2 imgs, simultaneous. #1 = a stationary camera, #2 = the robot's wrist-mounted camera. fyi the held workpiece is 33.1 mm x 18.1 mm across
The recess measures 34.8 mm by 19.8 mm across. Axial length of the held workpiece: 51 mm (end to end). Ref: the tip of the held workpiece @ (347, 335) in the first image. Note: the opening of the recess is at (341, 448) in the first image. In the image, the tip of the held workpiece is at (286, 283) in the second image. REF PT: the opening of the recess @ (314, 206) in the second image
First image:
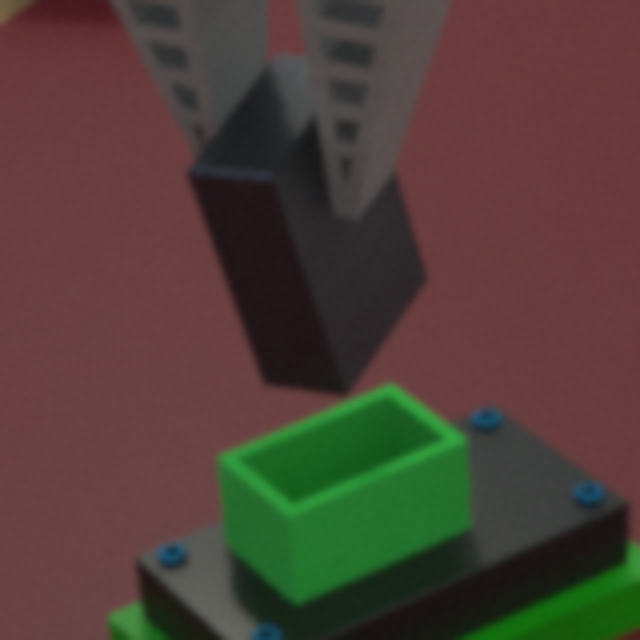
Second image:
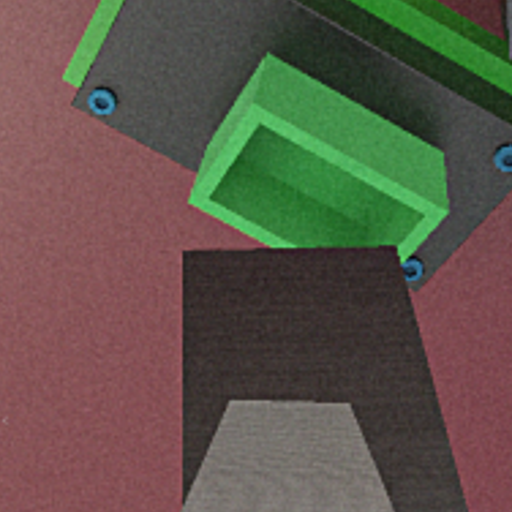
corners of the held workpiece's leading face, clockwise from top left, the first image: (348, 276), (423, 285), (346, 397), (271, 386)
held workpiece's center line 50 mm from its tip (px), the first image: (275, 117)
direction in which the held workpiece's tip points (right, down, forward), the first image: [0.31, 0.66, 0.69]
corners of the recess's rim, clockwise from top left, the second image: (259, 122), (425, 215), (365, 284), (207, 198)
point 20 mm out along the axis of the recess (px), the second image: (305, 277)
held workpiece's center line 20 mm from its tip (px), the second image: (299, 387)
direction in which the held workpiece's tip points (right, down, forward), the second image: [-0.04, -0.61, 0.79]
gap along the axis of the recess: 23.7 mm
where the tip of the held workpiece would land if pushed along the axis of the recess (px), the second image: (300, 199)
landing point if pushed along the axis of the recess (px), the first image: (354, 442)
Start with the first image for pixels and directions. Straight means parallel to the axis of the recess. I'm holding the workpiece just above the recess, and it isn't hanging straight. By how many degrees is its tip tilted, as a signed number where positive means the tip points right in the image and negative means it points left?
11.6°
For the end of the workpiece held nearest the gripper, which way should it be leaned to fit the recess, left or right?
right
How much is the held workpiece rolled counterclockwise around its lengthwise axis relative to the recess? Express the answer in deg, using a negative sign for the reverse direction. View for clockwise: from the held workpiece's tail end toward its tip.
27.2
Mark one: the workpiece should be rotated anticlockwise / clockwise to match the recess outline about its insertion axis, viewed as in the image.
clockwise
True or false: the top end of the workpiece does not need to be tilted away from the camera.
False
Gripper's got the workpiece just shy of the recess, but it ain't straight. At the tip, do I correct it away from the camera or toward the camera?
Toward
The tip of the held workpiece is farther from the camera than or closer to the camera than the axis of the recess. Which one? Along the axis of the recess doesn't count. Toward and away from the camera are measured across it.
farther
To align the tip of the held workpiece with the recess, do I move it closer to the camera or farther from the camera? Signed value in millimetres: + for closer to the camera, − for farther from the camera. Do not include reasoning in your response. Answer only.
1.7
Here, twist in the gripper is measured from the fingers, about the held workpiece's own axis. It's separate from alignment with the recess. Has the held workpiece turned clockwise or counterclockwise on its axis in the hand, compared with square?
clockwise
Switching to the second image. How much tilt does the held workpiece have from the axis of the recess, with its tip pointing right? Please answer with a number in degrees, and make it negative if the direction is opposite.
-12.1
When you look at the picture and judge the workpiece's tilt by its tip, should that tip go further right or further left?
The tip should go further right.
